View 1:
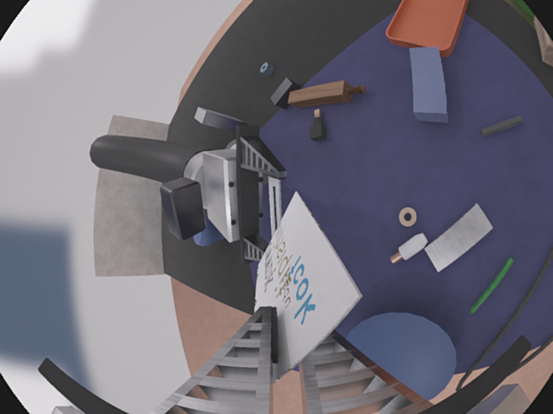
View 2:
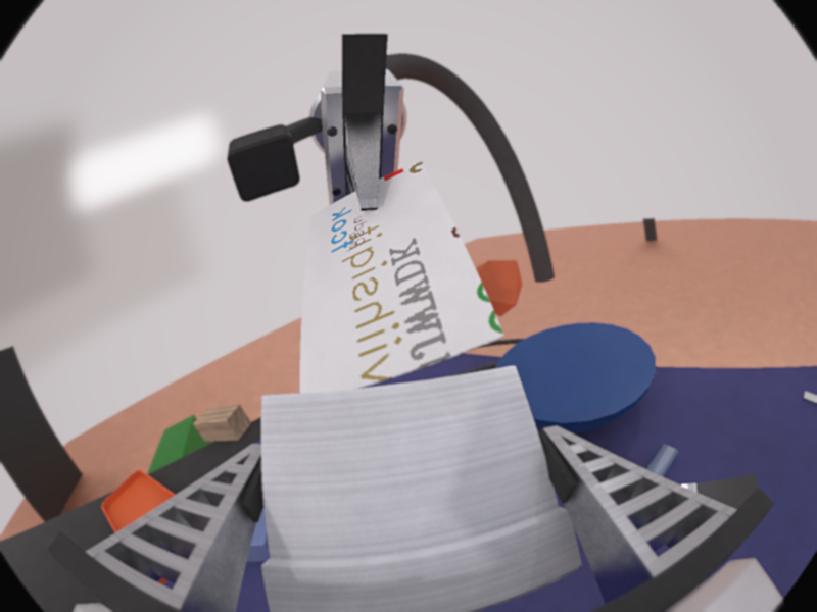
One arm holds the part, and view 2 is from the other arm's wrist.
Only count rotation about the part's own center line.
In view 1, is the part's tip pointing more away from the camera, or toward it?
Away
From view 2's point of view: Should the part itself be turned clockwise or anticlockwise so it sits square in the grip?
Clockwise
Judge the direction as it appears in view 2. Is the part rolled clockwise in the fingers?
No
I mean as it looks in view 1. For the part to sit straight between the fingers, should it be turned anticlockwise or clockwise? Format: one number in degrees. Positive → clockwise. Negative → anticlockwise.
-28
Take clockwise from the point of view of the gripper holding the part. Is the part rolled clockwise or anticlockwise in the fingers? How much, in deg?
28° clockwise
